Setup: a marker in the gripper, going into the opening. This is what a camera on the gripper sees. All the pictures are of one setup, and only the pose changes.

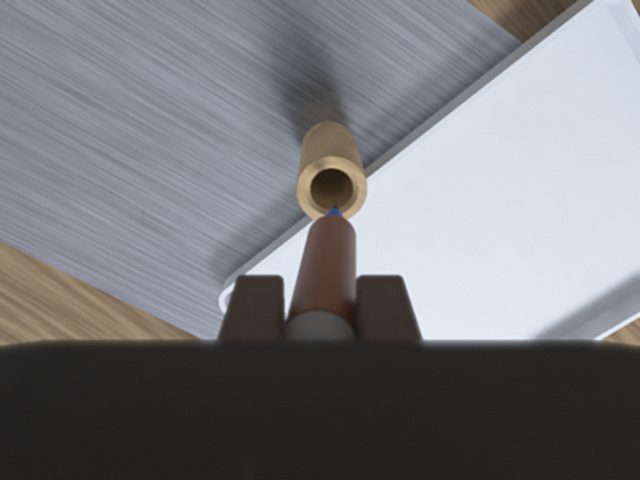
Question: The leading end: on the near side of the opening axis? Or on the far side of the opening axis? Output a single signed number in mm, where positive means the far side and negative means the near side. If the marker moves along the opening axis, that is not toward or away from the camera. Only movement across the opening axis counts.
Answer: 4.4
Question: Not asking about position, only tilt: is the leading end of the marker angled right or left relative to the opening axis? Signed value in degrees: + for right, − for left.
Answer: 4

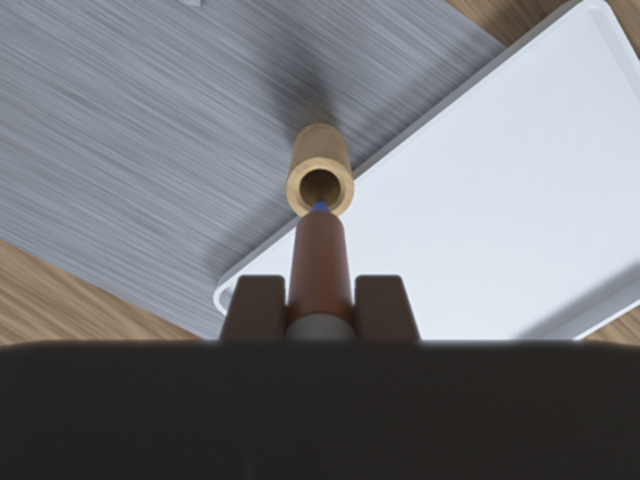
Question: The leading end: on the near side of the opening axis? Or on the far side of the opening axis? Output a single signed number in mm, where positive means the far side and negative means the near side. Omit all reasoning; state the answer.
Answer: 0.0
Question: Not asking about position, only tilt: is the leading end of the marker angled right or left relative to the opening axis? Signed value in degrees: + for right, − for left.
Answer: 0

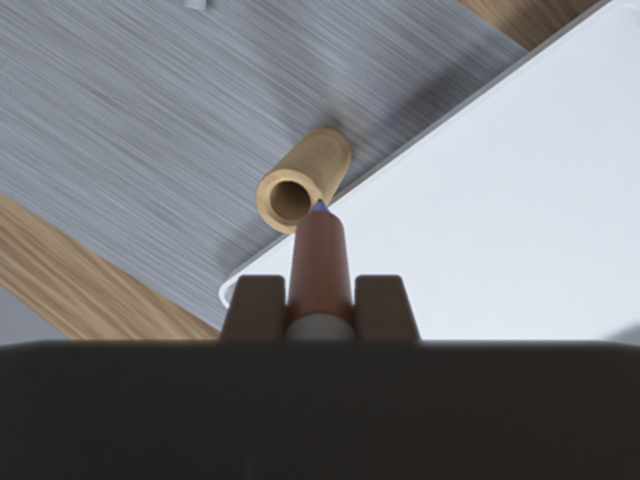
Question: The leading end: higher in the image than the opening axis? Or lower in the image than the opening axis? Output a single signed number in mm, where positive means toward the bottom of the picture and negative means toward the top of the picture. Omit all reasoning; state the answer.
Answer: -2.8
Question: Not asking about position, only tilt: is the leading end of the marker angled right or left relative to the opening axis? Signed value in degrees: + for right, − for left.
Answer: -13

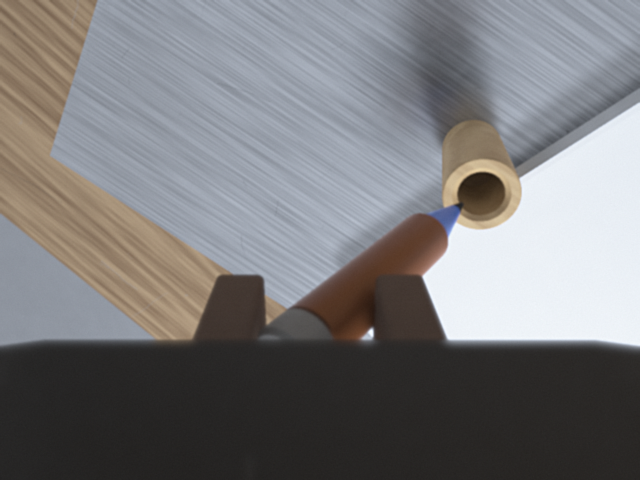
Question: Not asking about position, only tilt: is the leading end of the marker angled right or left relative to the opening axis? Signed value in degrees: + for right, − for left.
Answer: 22

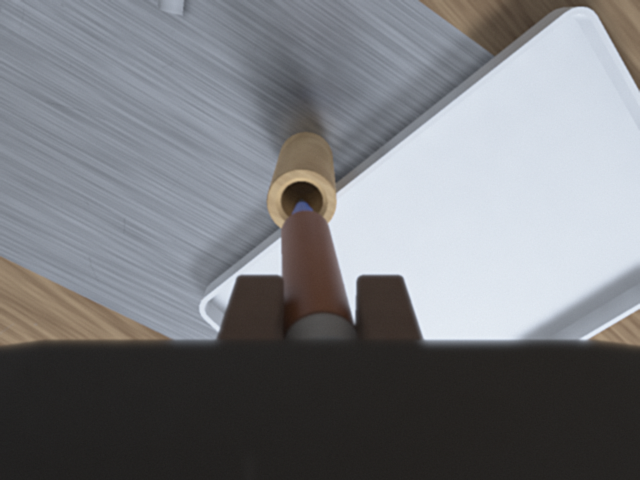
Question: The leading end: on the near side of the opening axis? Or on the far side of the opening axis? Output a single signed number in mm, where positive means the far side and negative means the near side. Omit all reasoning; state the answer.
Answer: -3.1
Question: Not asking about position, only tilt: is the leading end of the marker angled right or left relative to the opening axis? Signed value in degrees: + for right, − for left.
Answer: -5

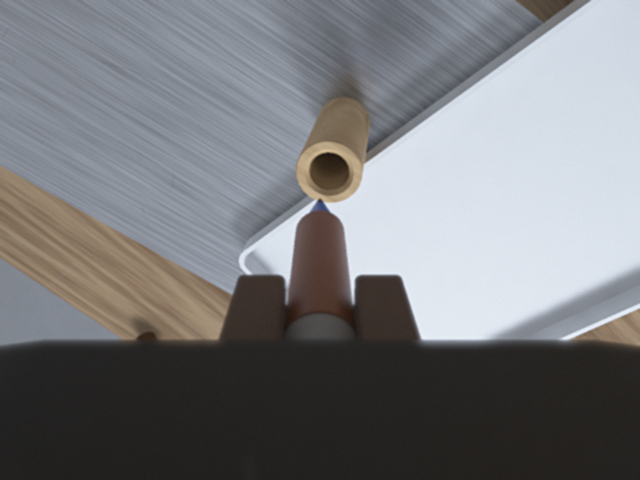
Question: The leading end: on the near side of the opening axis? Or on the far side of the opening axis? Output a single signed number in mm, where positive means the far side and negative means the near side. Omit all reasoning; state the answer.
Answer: 2.1
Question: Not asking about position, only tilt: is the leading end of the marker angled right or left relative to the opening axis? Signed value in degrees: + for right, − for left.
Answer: -6

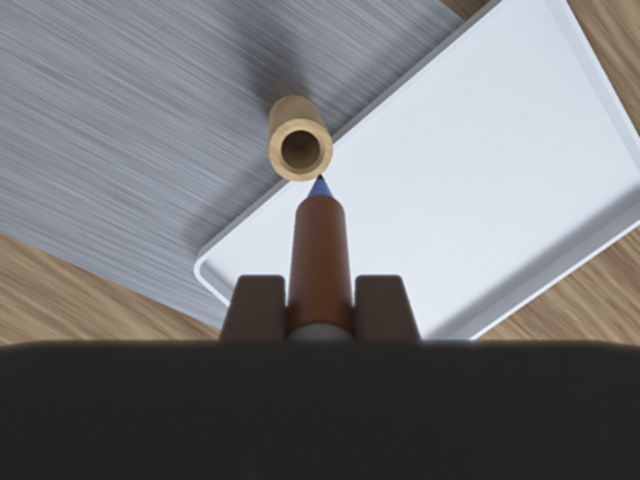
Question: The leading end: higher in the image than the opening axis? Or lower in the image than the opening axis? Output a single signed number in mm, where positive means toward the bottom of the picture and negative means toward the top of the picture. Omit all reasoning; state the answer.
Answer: 1.7
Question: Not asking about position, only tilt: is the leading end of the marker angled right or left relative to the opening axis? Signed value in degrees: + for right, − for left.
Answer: 5

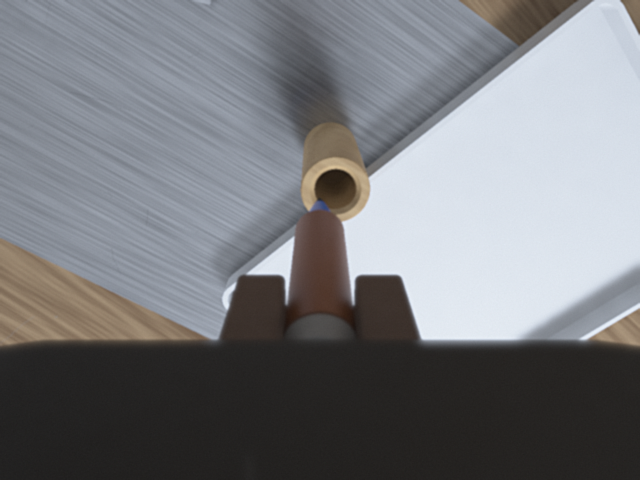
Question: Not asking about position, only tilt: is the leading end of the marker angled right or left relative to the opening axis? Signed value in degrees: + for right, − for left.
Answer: 1
